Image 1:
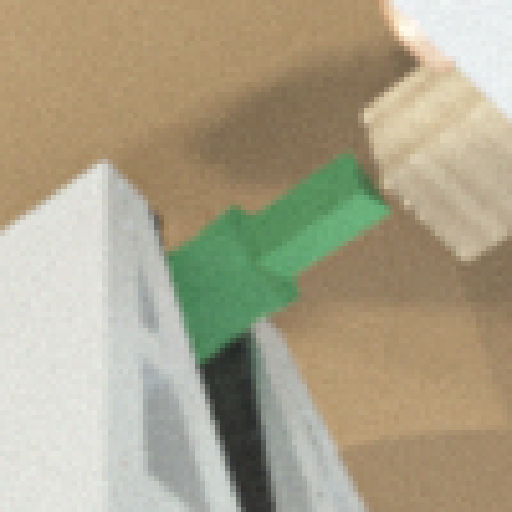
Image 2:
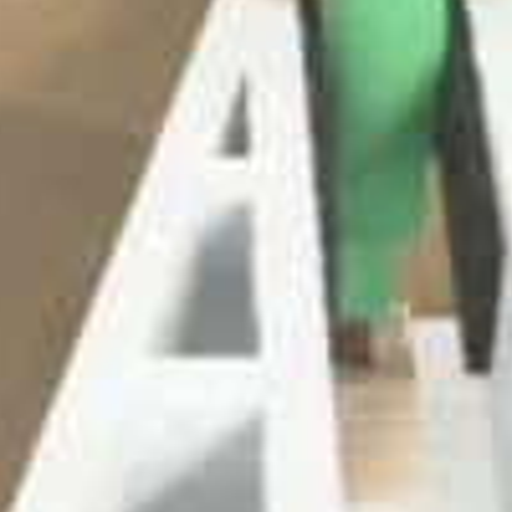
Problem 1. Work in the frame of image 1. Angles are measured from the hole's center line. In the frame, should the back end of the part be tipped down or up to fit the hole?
down
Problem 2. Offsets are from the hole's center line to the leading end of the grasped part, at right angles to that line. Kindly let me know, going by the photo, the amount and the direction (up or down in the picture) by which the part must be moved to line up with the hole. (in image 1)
Down, 2.0 mm
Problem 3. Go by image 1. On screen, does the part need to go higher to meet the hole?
No
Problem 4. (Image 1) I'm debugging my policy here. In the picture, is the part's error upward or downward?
Upward
